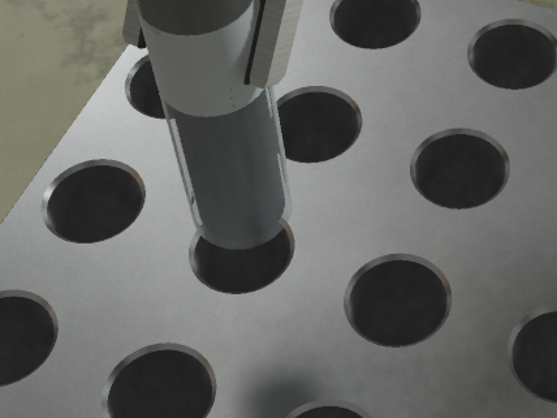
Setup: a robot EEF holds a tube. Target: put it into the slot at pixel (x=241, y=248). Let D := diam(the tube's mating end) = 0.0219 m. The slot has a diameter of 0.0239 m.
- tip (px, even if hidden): (243, 209)
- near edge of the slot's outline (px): (250, 288)
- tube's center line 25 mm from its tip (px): (228, 140)
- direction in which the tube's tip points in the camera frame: [-0.01, 0.67, 0.74]

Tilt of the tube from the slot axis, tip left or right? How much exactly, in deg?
0 degrees

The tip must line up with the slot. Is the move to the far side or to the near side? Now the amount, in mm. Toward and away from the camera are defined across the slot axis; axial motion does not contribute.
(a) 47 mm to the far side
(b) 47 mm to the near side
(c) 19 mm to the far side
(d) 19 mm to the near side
c

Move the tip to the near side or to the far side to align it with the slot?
far side
